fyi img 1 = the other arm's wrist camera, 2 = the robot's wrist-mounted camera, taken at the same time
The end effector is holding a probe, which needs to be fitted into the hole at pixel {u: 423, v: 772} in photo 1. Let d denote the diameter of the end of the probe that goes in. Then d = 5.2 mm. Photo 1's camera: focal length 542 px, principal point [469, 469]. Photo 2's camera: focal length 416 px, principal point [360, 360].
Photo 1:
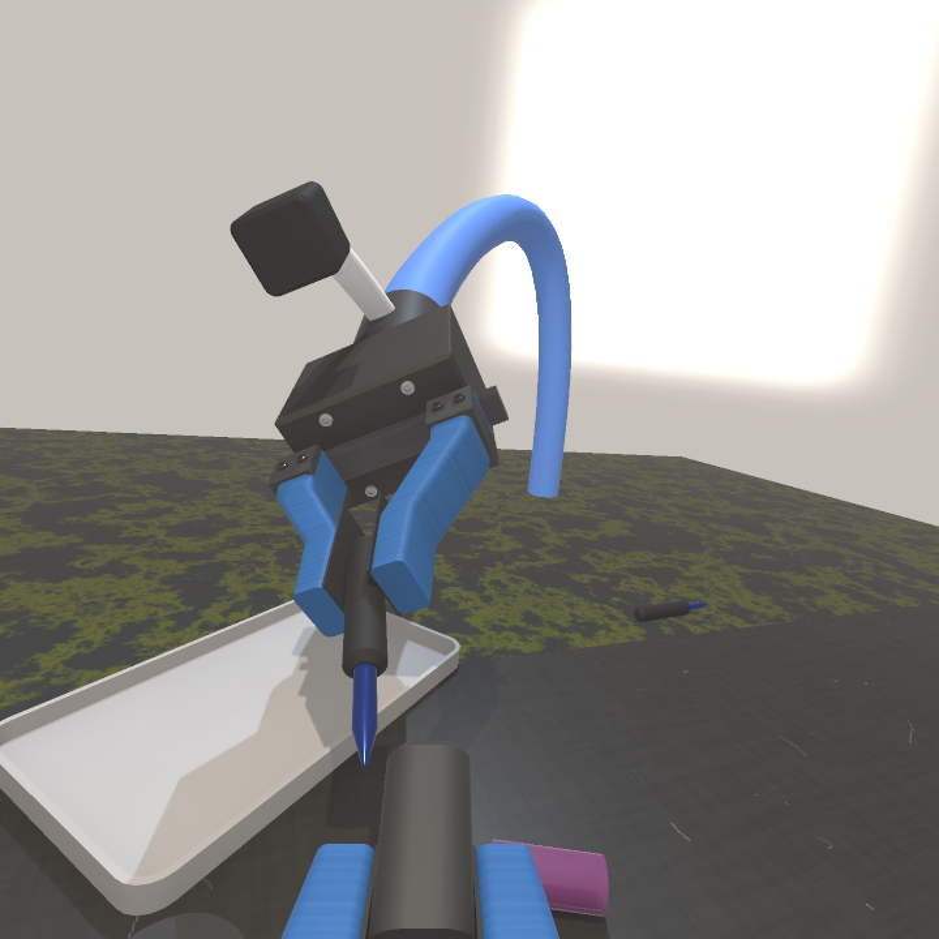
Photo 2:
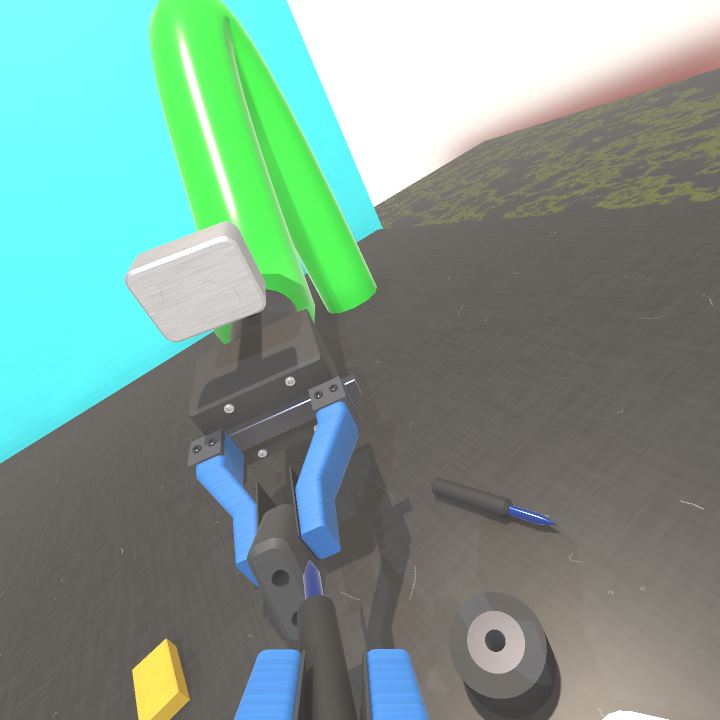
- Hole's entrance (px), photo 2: [280, 578]

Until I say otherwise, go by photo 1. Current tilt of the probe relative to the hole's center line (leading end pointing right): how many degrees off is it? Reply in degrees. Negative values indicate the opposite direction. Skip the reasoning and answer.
7.5

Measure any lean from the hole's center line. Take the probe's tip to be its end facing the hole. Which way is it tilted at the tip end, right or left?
right
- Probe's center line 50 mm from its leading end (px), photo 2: [327, 698]
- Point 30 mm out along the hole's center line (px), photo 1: [429, 645]
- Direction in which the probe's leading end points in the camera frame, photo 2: [-0.19, -0.09, 0.98]
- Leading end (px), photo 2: [309, 561]

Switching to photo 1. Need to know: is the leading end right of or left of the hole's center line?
Left

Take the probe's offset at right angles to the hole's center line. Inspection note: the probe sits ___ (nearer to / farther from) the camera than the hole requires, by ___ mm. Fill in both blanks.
Nearer to, 1 mm

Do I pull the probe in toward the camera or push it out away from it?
Push it out away from the camera, 1 mm.

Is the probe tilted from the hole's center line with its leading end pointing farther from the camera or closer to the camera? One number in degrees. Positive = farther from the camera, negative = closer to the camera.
-4.5

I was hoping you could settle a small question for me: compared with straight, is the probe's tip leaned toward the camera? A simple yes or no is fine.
Yes
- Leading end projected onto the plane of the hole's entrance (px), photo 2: [309, 560]
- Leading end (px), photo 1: [364, 766]
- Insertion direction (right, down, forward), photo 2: [-0.04, -0.09, 1.00]
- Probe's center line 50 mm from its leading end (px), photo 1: [365, 590]
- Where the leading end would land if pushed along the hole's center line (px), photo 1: [364, 767]

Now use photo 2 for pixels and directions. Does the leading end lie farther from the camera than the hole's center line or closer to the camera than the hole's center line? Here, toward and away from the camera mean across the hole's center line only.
Closer
